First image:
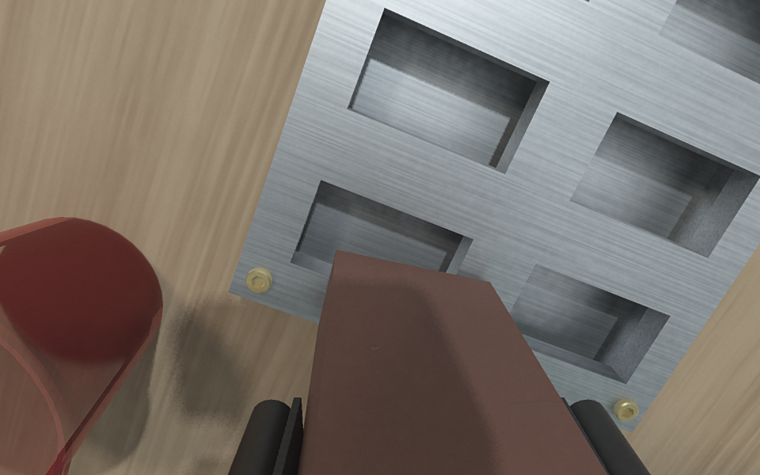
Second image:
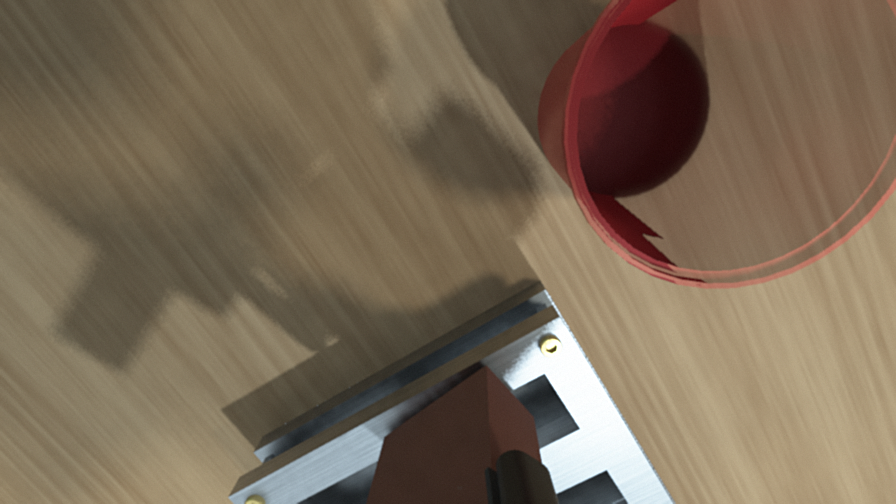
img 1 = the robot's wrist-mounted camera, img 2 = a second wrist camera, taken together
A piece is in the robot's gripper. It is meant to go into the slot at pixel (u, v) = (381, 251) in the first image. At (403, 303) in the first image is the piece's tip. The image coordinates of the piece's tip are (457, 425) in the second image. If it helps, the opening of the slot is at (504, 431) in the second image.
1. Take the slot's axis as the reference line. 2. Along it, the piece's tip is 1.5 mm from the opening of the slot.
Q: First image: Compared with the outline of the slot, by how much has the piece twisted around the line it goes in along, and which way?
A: Anticlockwise, 8°.
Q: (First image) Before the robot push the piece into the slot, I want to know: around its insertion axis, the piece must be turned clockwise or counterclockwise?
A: Clockwise
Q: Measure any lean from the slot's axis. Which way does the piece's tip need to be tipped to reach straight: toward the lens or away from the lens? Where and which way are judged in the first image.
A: Away from the lens, by 2°.
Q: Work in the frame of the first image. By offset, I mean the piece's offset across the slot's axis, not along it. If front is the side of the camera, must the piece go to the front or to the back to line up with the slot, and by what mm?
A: To the front, 12.2 mm.
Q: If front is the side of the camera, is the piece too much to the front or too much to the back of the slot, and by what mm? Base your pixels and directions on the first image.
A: Too much to the back, 12.2 mm.
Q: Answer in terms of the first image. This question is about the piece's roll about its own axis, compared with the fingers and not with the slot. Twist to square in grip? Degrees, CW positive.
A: -14°
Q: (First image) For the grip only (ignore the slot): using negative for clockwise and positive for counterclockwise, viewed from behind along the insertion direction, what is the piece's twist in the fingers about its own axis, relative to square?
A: -14°
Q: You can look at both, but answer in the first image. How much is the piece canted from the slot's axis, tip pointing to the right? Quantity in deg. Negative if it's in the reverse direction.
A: -1
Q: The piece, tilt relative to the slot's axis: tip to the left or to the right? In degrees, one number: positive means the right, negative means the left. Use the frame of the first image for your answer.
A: -1
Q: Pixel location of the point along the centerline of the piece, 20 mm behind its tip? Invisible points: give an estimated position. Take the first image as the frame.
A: (413, 355)
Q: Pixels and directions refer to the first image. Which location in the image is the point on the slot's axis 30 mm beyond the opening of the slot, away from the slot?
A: (385, 315)
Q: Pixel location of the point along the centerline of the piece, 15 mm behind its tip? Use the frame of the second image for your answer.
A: (455, 467)
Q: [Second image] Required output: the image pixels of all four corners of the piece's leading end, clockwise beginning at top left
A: (388, 435), (485, 367), (529, 414), (431, 478)
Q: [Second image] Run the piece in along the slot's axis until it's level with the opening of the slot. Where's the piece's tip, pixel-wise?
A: (457, 421)
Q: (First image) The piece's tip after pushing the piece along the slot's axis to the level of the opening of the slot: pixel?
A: (402, 300)
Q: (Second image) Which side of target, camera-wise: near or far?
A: Near.
